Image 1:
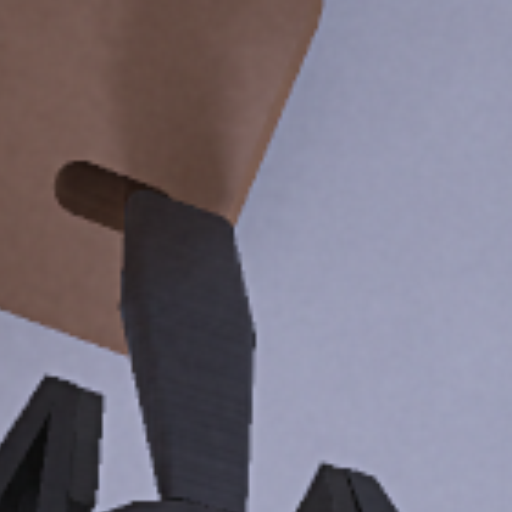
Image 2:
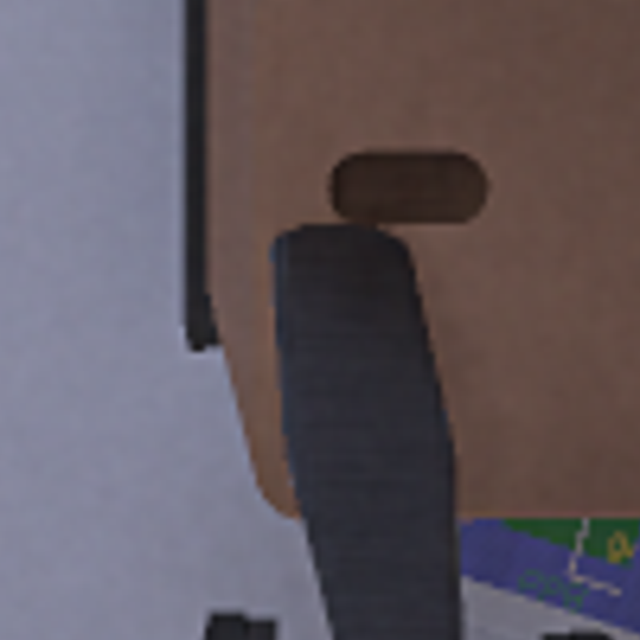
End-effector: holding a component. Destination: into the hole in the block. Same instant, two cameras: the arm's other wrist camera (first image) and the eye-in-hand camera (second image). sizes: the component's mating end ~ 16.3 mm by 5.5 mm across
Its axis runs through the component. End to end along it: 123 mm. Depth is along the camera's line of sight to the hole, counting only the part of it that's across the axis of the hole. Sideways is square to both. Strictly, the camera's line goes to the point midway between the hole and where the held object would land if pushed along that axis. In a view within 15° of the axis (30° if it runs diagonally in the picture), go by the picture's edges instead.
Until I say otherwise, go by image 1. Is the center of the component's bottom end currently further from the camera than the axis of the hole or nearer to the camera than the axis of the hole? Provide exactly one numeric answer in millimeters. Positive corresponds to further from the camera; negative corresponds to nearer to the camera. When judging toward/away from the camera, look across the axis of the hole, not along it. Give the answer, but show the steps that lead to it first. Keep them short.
Image 1: leading end at (178, 212), hole at (115, 201)
Image 2: leading end at (338, 238), hole at (408, 188)
Let g be the gap along the axis, d the offset away from image 1's camera, and s the offset to the right in image 1
s ≈ 9.4 mm
In image 1 it looks -2.4 mm out along the axis: 0.37 g + 0.93 d - 0.07 s = -2.4
In image 2 it looks 0.7 mm out along the axis: 0.39 g - 0.8 d - 0.46 s = 0.7
Solving: g = 5.0 mm, d = -3.9 mm
Final answer: -3.9
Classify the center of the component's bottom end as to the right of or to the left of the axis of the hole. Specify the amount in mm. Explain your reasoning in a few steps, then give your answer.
Leading end at (178, 212), hole at (115, 201)
Gap along the axis ≈ 4.9 mm
Pushed straight in, it lands at (182, 201)
Its miss has a component of 62.6 px to the right
Scale that way ≈ 6.66 px/mm
Offset = 62.6 / 6.66 = 9.4 mm
Final answer: 9.4 mm right
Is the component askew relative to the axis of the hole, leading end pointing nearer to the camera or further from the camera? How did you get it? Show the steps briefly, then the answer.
Leading end at (178, 212)
50 mm back along its center line: (190, 356)
If it were straight, that would be at (132, 377)
The difference has a component of 38.1 px nearer to the camera
At about 8.16 px/mm, that's 38.1 / 8.16 = 4.7 mm
Its back end leans asin(4.7 / 50) = 5° that way, so its leading end points further from the camera
Final answer: further
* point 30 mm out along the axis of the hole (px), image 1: (81, 283)
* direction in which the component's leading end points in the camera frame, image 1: [0.00, -0.54, 0.84]
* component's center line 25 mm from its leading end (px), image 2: (356, 358)
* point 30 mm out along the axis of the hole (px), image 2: (470, 298)
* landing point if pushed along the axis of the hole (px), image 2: (330, 221)
